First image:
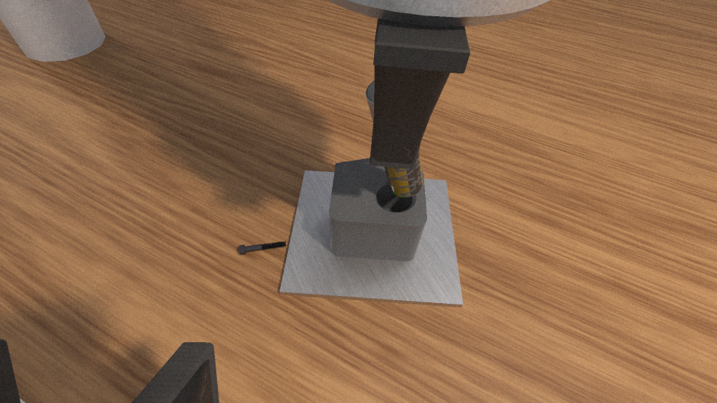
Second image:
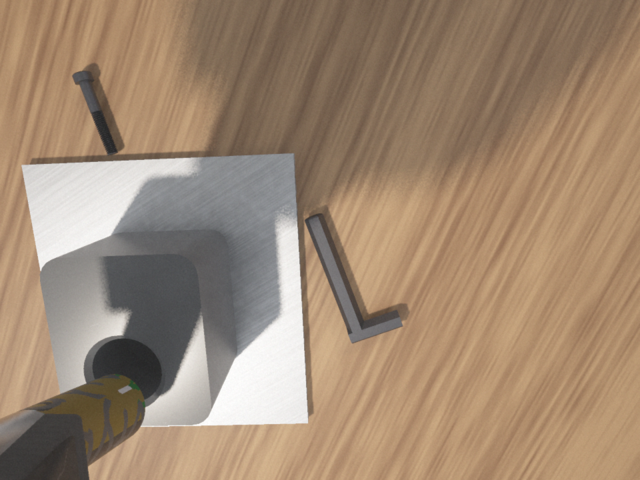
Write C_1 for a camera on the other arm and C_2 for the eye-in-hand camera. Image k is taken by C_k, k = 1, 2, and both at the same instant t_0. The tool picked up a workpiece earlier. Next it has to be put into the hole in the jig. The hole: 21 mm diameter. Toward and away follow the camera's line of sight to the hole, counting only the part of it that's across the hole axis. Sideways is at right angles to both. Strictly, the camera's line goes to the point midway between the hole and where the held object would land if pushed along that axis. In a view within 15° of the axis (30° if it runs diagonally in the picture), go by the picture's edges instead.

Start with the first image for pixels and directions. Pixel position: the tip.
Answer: (406, 184)
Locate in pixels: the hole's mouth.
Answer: (394, 195)
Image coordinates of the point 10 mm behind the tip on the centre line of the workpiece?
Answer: (403, 172)
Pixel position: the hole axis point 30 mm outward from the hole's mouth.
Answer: (402, 157)
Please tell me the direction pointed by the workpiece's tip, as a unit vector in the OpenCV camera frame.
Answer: [0.22, 0.55, 0.81]
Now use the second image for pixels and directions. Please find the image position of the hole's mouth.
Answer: (124, 373)
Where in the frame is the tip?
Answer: (115, 407)
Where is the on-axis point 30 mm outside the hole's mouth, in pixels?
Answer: (64, 439)
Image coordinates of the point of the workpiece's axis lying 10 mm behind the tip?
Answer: (91, 419)
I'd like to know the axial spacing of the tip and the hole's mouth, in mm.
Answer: 9
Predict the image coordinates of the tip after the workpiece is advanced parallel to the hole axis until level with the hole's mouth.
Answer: (130, 389)
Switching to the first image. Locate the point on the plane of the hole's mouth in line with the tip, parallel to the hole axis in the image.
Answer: (403, 194)
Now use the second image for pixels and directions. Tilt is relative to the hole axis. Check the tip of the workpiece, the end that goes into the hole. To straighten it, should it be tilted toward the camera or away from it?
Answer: Toward the camera
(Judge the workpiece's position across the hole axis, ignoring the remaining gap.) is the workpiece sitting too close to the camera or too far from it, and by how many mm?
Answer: too far from the camera, 3 mm
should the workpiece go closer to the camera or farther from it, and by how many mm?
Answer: closer to the camera, 3 mm
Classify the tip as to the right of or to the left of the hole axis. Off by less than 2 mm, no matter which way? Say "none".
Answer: right
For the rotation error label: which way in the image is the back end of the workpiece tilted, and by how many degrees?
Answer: Left, 15°
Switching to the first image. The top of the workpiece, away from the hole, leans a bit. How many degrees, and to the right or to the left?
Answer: 14° to the left
